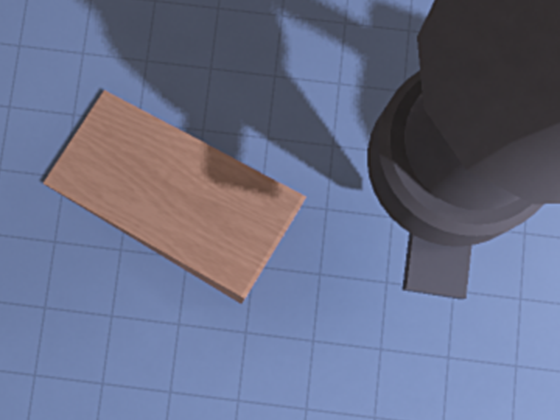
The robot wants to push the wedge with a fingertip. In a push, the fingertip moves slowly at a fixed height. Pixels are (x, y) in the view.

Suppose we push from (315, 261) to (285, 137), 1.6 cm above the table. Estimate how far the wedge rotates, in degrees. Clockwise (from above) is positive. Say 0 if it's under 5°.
-27

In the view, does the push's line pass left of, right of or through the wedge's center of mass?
Right of it

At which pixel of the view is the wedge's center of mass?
(197, 208)

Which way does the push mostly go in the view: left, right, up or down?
up
